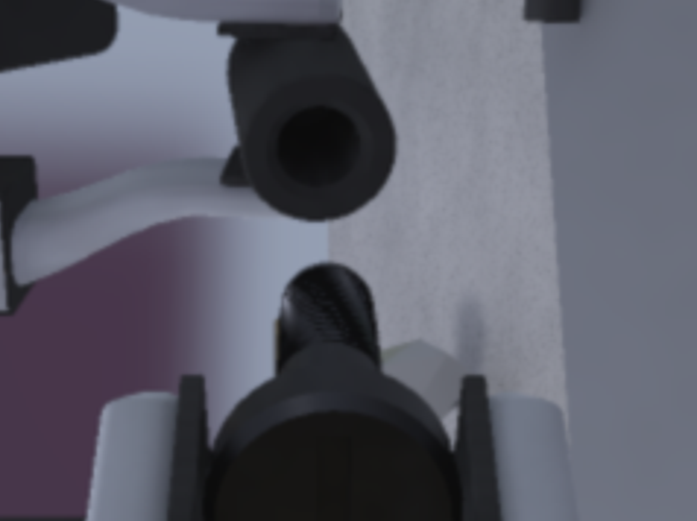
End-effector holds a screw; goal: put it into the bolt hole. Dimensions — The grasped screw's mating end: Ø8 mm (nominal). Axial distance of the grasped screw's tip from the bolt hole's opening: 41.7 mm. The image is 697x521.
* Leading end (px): [327, 305]
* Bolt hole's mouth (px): [319, 150]
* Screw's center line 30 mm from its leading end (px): [331, 455]
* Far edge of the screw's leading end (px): [339, 346]
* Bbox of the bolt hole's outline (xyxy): [277, 109, 362, 190]
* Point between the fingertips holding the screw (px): [332, 438]
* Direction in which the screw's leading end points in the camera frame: [-0.02, -0.29, 0.96]
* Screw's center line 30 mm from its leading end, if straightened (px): [380, 501]
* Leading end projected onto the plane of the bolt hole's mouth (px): [283, 146]
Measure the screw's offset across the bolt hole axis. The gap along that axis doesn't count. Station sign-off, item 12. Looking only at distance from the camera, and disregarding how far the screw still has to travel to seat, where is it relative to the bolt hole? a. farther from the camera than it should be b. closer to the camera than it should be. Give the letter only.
b
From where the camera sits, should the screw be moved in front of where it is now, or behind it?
behind
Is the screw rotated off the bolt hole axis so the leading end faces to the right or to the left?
Right
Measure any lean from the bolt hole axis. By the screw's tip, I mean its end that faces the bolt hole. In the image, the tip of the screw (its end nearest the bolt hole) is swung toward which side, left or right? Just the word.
right
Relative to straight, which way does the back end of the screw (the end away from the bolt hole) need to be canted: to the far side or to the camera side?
Far side
